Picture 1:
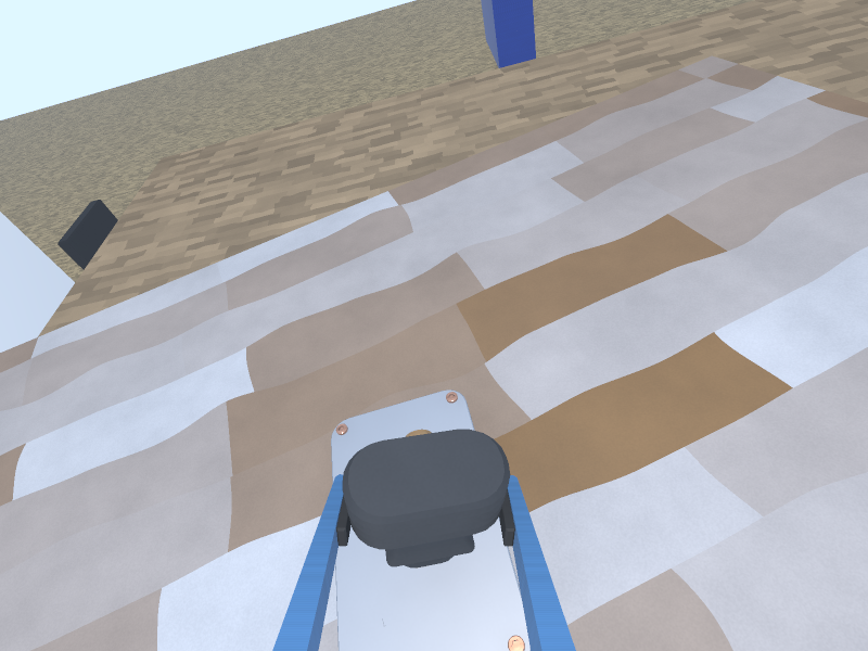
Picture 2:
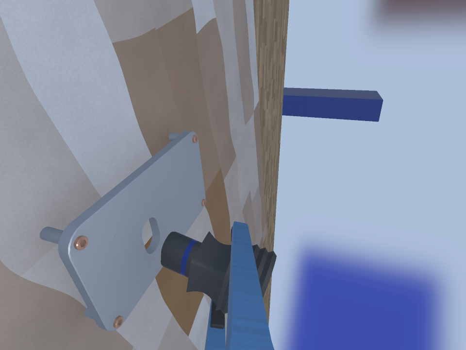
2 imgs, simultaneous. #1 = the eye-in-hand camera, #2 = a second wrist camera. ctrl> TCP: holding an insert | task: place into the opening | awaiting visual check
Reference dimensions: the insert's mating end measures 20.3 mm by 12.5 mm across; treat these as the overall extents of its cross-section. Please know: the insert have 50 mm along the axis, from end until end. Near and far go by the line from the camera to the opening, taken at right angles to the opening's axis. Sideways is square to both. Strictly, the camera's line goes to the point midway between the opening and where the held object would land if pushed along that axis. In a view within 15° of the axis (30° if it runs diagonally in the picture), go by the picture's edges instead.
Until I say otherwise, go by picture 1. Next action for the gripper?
Tilt the insert's tail end 14 deg left and 2 deg down in the image, pivoting on its leading end. Shift the insert 1.7 mm left and 4.1 mm up in the image. Then push it straight in.

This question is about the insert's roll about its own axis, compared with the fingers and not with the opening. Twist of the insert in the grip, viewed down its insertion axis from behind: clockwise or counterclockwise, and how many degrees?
Counterclockwise 10°
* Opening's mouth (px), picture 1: (429, 545)
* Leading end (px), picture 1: (426, 546)
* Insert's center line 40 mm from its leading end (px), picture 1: (426, 487)
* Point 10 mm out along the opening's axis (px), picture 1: (422, 535)
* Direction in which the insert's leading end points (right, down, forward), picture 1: [-0.02, 0.70, 0.71]
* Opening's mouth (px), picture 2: (151, 235)
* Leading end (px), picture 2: (167, 248)
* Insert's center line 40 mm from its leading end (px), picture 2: (244, 281)
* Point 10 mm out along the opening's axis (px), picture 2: (168, 239)
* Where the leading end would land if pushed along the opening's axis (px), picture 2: (146, 243)
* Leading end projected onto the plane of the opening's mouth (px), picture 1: (434, 557)

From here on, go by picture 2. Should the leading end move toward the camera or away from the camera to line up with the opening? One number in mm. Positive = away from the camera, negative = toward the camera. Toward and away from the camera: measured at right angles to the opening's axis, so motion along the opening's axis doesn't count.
2.0

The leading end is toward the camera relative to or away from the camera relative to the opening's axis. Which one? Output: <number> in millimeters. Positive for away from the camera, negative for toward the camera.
-2.0
